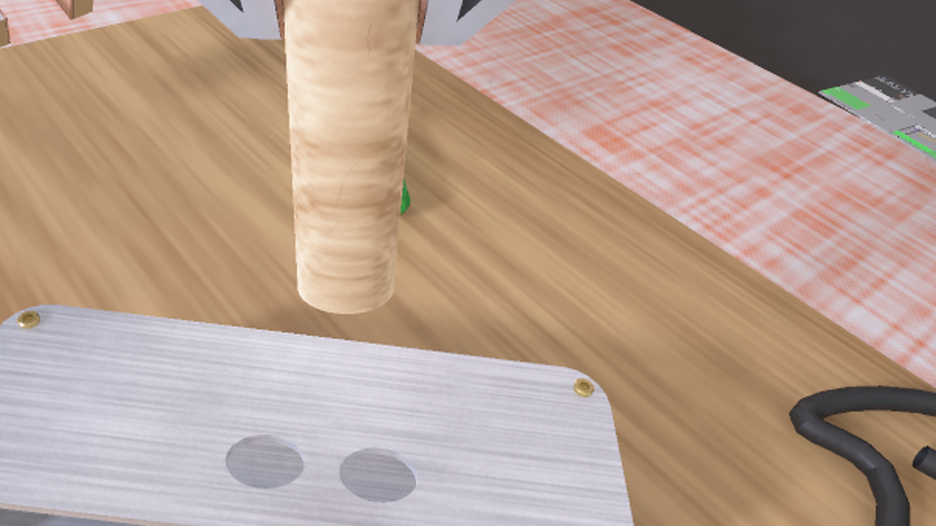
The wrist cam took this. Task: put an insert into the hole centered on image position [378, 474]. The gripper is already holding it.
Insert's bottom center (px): [345, 287]
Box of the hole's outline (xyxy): [339, 448, 417, 502]
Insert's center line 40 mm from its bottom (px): [350, 42]
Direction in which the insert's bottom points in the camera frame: [-0.05, 0.72, 0.69]
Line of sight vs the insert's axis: 43.7°
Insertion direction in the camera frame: [-0.10, 0.72, 0.69]
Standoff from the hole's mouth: 42.5 mm
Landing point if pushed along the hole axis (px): [333, 435]

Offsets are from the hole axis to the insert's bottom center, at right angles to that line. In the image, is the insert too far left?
Yes

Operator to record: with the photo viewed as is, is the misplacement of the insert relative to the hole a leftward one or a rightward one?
Leftward

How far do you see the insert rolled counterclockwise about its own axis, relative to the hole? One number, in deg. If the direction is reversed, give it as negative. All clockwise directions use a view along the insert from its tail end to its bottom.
5.9

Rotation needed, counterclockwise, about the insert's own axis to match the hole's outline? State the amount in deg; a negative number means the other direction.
-5.9

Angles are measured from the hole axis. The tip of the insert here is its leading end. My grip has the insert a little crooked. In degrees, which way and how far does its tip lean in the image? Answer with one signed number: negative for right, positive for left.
-2.7°

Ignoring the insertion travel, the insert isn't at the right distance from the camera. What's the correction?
Bring it closer to the camera.

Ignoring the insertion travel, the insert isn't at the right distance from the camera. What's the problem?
It's too far from the camera.
